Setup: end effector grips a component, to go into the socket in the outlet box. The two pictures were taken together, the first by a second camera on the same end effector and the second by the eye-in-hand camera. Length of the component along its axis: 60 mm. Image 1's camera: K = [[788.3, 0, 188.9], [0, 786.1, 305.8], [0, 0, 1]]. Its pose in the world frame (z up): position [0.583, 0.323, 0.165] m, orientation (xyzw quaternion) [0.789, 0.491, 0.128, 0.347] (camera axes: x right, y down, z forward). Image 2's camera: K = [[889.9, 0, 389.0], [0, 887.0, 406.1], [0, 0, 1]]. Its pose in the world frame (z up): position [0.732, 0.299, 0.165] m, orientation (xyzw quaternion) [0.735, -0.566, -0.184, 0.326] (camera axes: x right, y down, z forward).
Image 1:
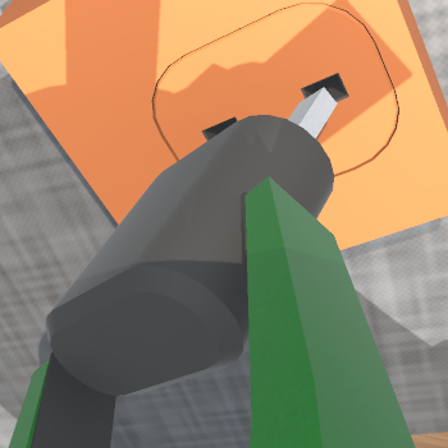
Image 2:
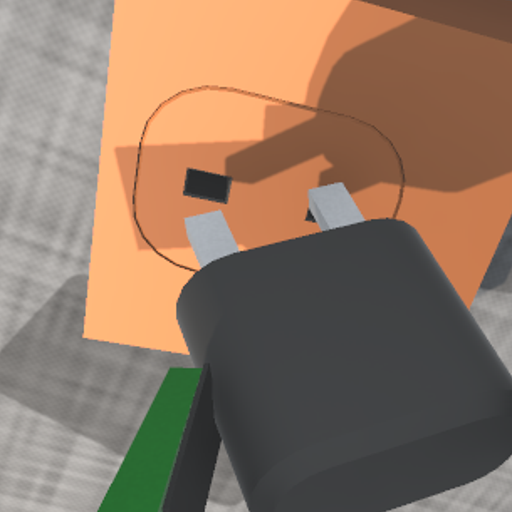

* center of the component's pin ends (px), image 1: (278, 127)
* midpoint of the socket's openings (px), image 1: (273, 114)
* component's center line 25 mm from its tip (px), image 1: (225, 205)
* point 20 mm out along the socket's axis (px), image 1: (266, 169)
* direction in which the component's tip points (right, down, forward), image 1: [0.44, -0.69, 0.58]
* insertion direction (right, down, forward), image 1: [0.14, -0.67, 0.73]
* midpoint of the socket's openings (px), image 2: (269, 199)
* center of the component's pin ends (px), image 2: (264, 207)
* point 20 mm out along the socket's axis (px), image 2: (269, 263)
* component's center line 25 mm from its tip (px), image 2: (314, 303)
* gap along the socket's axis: 4 mm
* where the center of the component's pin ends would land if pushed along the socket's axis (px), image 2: (264, 193)
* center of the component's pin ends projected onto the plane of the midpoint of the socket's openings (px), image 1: (279, 116)

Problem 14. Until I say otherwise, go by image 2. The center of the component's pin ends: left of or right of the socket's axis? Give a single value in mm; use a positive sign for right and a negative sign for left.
-1

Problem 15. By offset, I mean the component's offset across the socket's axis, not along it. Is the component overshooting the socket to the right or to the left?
left

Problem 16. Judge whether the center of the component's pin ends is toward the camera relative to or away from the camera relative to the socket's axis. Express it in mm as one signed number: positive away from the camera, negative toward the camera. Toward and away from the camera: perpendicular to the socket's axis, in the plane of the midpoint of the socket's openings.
-1

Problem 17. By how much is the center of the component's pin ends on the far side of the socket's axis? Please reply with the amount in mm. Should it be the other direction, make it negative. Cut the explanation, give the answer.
-1

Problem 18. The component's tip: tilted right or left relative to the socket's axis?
left

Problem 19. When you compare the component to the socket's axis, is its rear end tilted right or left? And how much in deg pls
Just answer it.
18° right

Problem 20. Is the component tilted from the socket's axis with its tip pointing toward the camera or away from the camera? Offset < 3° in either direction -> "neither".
toward

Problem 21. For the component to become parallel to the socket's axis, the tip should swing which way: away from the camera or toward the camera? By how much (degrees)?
7° away

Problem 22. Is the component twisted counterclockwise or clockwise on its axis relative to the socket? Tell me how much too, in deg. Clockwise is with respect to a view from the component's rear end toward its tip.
17° counterclockwise

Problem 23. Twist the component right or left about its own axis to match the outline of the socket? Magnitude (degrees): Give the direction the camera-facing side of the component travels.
17° right

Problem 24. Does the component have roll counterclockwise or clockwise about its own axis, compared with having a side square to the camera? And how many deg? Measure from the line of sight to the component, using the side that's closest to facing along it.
17° clockwise

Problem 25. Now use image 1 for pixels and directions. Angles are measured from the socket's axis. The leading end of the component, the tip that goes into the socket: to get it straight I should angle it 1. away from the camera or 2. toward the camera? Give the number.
1

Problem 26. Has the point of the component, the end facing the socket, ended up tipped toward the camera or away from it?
Toward the camera
